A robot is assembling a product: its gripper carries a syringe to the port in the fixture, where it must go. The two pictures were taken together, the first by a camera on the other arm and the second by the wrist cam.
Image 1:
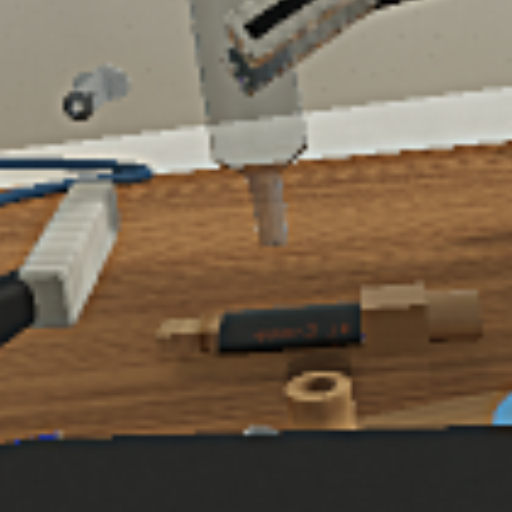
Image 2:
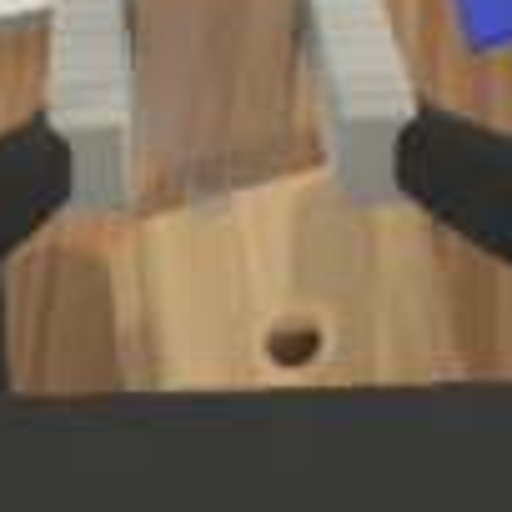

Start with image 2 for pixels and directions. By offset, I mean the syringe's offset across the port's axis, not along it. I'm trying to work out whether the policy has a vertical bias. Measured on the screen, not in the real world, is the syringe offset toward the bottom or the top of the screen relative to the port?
Top
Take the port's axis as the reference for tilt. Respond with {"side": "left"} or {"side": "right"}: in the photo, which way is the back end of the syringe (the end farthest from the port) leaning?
{"side": "right"}
